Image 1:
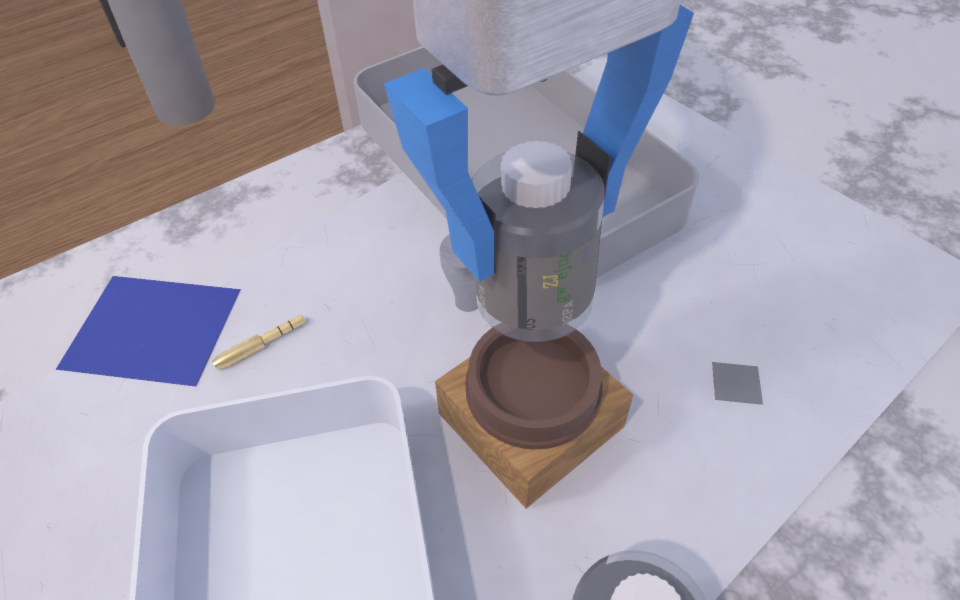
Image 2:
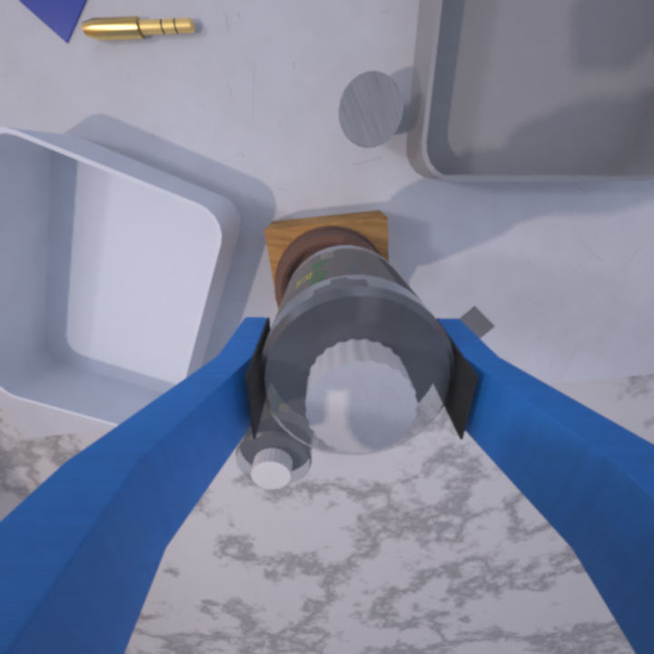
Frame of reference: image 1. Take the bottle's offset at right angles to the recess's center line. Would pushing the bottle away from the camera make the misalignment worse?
Yes
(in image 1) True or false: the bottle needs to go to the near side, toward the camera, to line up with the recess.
True
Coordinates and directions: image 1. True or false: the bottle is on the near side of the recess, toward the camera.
False
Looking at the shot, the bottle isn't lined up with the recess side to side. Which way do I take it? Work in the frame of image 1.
Right
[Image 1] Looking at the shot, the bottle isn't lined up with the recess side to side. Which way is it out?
Left
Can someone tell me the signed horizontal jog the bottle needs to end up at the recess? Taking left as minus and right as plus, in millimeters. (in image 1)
+2.5 mm
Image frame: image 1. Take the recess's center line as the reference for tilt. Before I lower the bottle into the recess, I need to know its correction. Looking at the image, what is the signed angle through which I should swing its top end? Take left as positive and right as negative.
-2°
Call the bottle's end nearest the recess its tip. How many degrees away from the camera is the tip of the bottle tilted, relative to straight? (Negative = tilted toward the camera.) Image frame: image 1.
-3°
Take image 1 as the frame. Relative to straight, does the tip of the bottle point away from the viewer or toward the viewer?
toward
